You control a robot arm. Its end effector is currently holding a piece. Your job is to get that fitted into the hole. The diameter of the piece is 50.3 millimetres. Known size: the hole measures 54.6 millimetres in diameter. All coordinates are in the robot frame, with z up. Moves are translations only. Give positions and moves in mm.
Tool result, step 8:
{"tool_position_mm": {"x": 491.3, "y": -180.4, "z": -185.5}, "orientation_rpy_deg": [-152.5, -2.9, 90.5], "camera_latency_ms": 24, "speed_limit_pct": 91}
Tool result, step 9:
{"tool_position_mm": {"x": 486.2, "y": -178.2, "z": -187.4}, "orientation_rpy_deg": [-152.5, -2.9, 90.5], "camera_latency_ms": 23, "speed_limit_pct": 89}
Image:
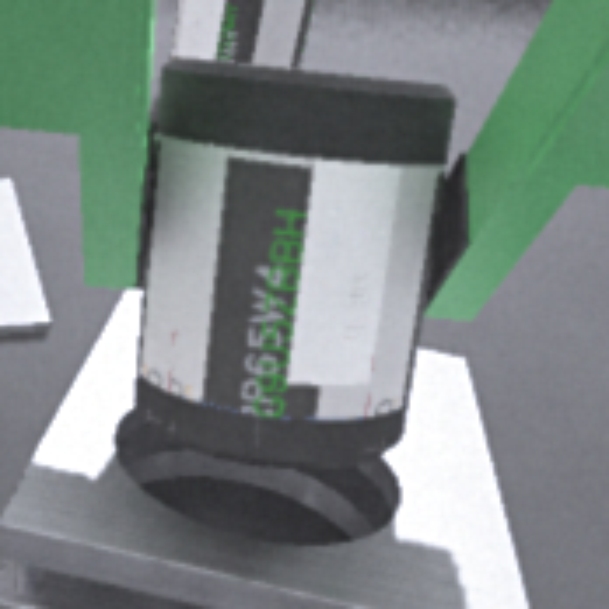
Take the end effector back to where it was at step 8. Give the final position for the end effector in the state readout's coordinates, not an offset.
{"x": 491.3, "y": -180.4, "z": -185.5}
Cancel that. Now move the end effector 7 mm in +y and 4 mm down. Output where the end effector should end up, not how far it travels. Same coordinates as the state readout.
{"x": 486.2, "y": -171.2, "z": -191.4}
